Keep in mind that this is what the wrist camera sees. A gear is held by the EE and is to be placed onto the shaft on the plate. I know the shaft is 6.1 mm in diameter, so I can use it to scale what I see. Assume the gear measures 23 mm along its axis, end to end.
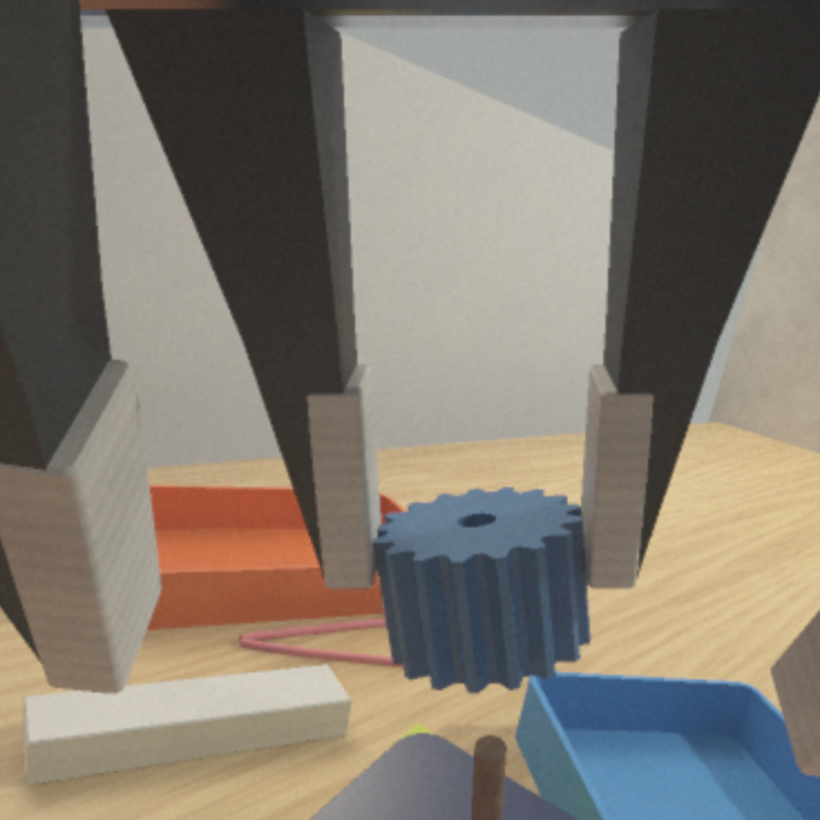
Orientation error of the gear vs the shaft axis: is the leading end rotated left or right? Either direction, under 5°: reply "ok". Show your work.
Leading end at (490, 638)
20 mm back along its center line: (478, 535)
If it were straight, that would be at (495, 546)
The difference has a component of 18.0 px left
At about 5.93 px/mm, that's 18.0 / 5.93 = 3.0 mm
Its tail end leans asin(3.0 / 20) = 9° that way, so its leading end points right
Final answer: right
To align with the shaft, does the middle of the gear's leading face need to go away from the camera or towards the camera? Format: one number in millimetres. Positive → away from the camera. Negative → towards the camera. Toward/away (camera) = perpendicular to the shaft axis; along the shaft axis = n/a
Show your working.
Leading end at (490, 638), shaft at (490, 747)
Gap along the axis ≈ 20.8 mm
Pushed straight on, it lands at (485, 721)
Its miss has a component of 25.4 px away from the camera
Scale that way ≈ 3.97 px/mm
Offset = 25.4 / 3.97 = 6.4 mm
Final answer: -6.4
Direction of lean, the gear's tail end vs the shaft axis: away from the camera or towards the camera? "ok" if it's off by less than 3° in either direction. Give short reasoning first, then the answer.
Leading end at (490, 638)
20 mm back along its center line: (478, 535)
If it were straight, that would be at (495, 546)
The difference has a component of 12.9 px away from the camera
At about 3.25 px/mm, that's 12.9 / 3.25 = 4.0 mm
Its tail end leans asin(4.0 / 20) = 12° that way, so its leading end points towards the camera
Final answer: away
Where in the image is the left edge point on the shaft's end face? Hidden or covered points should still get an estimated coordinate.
(474, 746)
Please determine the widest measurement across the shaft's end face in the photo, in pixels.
33 px
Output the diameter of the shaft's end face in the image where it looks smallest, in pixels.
25 px
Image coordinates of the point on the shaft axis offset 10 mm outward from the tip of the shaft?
(492, 708)
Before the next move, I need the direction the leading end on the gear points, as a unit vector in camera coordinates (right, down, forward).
[0.11, 0.94, 0.34]
